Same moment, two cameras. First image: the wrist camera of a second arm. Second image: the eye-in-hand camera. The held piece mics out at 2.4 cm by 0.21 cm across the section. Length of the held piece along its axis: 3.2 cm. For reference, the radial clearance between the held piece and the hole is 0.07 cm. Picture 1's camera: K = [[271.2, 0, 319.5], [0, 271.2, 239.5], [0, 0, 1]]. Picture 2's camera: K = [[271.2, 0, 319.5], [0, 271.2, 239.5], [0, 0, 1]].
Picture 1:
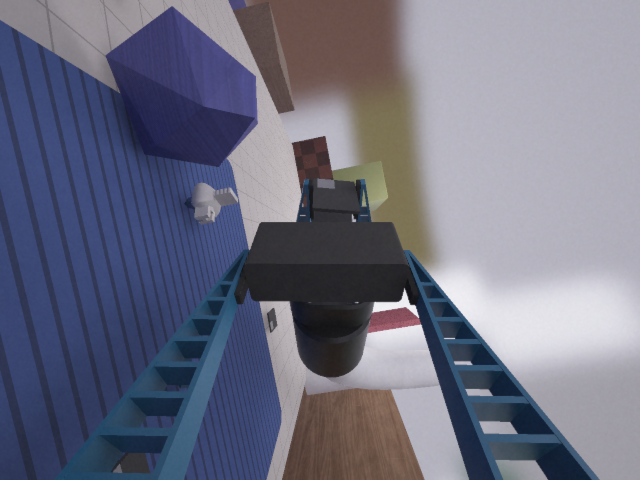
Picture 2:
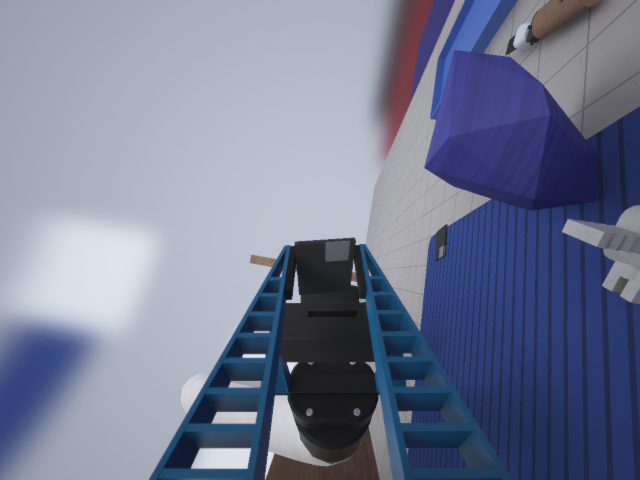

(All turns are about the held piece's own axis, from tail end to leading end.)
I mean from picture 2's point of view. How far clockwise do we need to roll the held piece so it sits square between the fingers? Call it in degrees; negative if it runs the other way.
+6
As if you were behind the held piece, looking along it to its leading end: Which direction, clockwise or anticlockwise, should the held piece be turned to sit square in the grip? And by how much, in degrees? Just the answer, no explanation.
clockwise, 6°
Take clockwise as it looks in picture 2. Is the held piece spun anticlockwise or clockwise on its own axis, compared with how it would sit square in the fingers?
anticlockwise
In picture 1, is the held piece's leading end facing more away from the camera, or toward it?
toward
